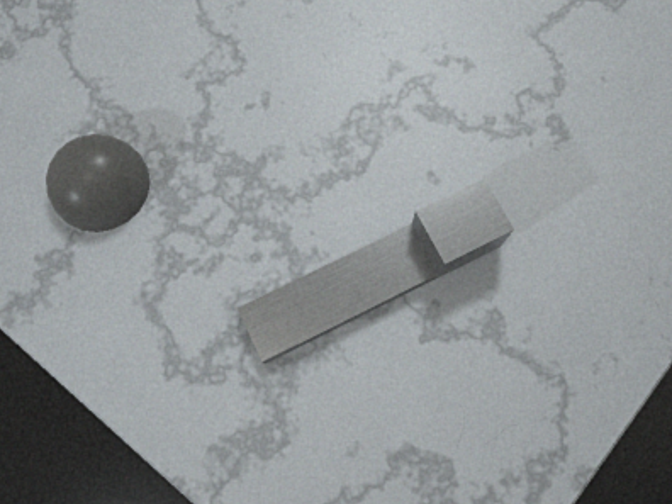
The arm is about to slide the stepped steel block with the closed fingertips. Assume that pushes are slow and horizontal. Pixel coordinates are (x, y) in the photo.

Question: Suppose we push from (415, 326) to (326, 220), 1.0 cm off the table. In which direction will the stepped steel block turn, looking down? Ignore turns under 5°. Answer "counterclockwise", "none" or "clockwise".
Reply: clockwise
